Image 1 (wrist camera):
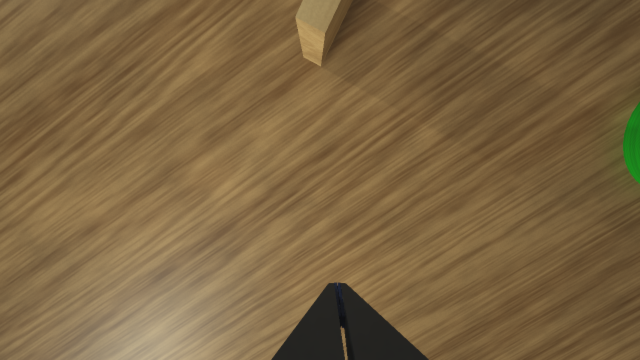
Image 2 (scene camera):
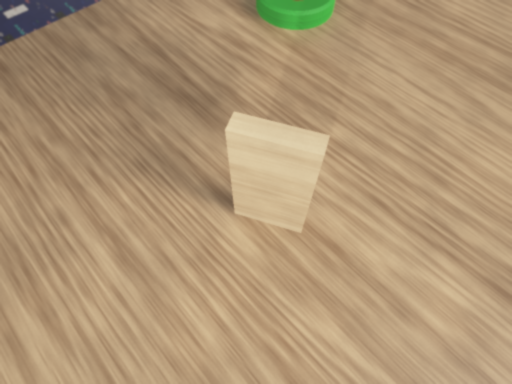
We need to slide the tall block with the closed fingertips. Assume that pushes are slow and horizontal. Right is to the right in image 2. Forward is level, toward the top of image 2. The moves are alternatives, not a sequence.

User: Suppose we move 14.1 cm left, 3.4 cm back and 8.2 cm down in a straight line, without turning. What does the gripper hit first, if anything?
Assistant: The tall block

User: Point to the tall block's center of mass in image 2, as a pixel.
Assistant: (272, 182)

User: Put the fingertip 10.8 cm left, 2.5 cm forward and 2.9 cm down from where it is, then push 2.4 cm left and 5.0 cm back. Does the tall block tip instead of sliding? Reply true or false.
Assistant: true

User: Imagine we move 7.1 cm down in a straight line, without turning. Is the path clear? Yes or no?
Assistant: Yes

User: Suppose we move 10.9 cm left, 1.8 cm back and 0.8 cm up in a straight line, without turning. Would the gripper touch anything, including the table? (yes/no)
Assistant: no
